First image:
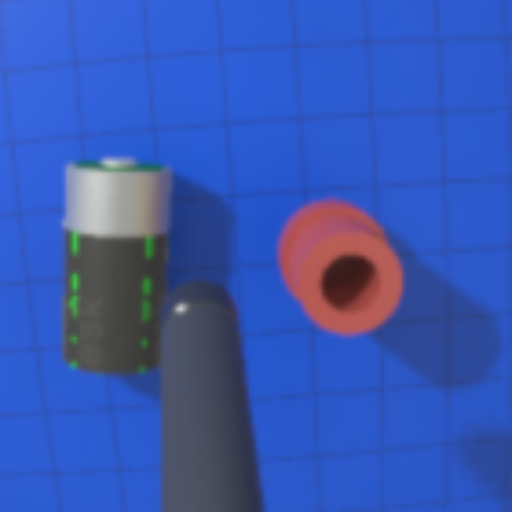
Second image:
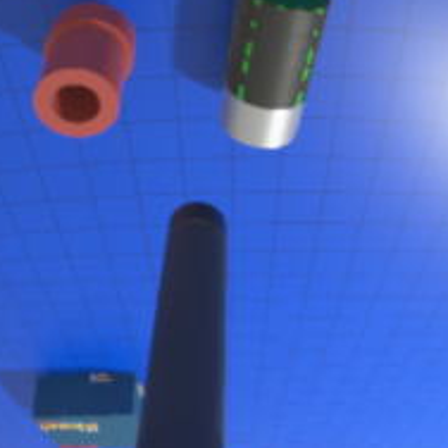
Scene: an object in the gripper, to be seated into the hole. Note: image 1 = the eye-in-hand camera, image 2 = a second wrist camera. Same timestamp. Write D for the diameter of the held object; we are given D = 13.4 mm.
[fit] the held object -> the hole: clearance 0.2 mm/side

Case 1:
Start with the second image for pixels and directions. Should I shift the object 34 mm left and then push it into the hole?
No. Swing the object's tail end 5° right and 15° to the far side, pivoting on its leading end. Then make that move, and guide it straight in.
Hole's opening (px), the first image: (350, 283)
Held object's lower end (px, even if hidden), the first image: (199, 310)
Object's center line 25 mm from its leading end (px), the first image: (204, 393)
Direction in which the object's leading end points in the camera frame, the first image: [-0.05, -0.49, 0.87]
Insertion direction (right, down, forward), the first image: [0.00, -0.24, 0.97]
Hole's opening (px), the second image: (75, 104)
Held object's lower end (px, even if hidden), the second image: (197, 224)
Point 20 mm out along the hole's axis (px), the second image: (64, 150)
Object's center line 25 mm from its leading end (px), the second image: (192, 292)
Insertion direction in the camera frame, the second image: [0.02, -0.87, 0.50]
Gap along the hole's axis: 41 mm
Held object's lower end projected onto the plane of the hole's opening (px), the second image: (197, 117)
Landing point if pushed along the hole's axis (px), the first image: (202, 262)
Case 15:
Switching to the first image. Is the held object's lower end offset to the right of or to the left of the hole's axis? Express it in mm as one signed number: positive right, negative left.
-33
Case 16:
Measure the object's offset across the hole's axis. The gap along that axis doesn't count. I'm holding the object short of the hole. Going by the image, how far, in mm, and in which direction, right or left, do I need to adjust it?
33 mm, right
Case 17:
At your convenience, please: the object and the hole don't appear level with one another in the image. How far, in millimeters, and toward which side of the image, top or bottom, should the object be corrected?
Toward the bottom, 5 mm
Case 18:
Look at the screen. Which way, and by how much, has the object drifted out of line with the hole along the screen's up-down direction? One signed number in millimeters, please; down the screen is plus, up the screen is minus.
-5 mm
